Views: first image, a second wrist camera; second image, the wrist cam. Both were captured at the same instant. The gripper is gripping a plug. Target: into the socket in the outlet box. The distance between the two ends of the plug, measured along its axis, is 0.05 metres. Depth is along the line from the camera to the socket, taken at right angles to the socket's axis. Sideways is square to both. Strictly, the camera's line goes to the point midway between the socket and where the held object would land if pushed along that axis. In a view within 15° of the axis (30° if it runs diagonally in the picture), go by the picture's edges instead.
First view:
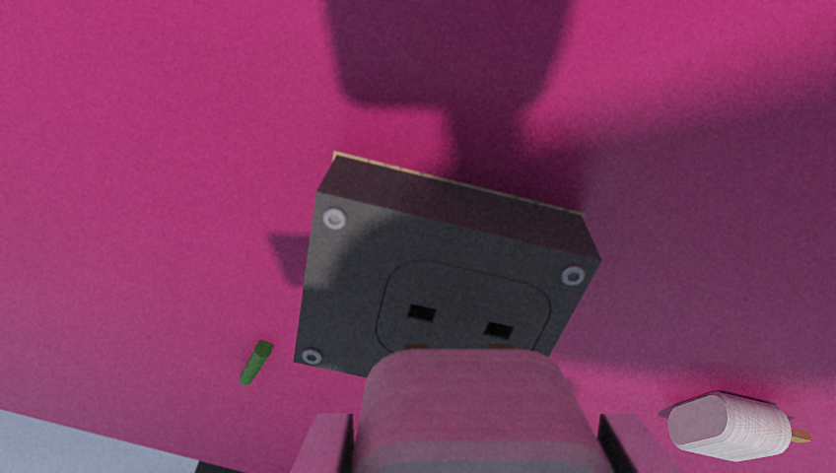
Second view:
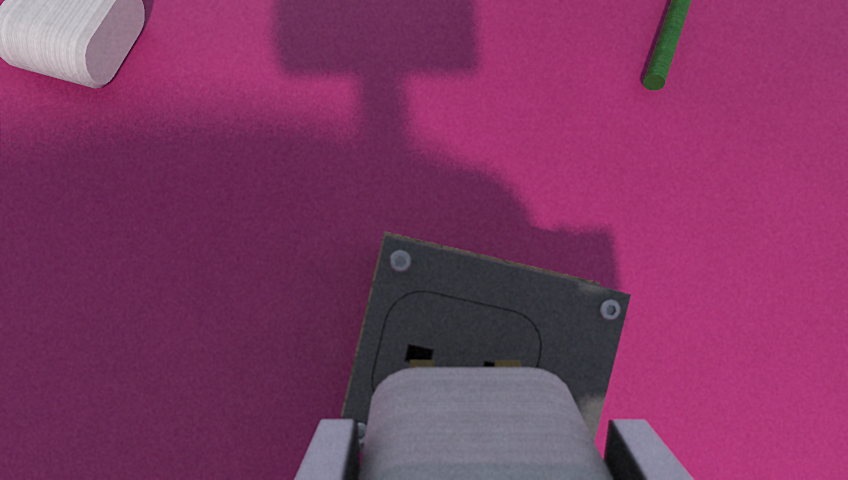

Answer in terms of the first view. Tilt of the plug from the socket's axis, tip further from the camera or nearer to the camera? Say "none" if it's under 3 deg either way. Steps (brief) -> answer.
If it were straight, the plug would be seen about 45° from end-on
It's seen about 31° from end-on
Its tail end leans 45 - 31 = 14° nearer to the camera, so its tip points further from the camera
Answer: further
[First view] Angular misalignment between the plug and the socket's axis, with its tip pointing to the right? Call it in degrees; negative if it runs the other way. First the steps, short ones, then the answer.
Tip at (458, 349)
30 mm back along its center line: (470, 426)
If it were straight, that would be at (458, 453)
The difference has a component of 11.6 px to the right
At about 4.87 px/mm, that's 11.6 / 4.87 = 2.4 mm
Its tail end leans asin(2.4 / 30) = 5° that way, so its tip points to the left
Answer: -5
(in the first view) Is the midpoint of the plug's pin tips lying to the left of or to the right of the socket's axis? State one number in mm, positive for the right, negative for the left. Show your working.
Tip at (458, 349), socket at (460, 322)
Gap along the axis ≈ 8.5 mm
Pushed straight in, it lands at (457, 327)
Its miss has a component of 2.7 px to the left
Scale that way ≈ 3.62 px/mm
Offset = 2.7 / 3.62 = 0.7 mm
Answer: -0.7
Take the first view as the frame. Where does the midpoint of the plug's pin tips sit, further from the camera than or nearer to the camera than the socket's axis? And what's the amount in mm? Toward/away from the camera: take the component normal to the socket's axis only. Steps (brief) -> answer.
The first view: tip at (458, 349), socket at (460, 322)
The second view: tip at (464, 365), socket at (457, 364)
Let g be the gap along the axis, d the offset away from the first view's camera, and s the offset to the right in the first view
s ≈ -0.7 mm
In the first view it looks 7.1 mm out along the axis: 0.67 g + 0.74 d = 7.1
In the second view it looks 1.1 mm out along the axis: 0.31 g - 0.88 d - 0.36 s = 1.1
Solving: g = 8.4 mm, d = 2.0 mm
Answer: further, 2.0 mm
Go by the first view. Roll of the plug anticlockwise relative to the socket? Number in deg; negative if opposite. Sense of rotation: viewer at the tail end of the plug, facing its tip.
14
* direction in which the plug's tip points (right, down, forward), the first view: [0.00, -0.30, 0.95]
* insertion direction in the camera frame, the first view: [0.07, -0.53, 0.84]
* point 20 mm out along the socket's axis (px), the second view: (469, 388)
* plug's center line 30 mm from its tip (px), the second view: (476, 445)
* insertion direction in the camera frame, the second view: [-0.07, -0.04, 1.00]
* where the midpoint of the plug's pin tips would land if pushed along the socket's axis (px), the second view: (459, 356)
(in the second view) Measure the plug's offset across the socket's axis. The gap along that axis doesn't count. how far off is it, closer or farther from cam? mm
closer, 1.5 mm
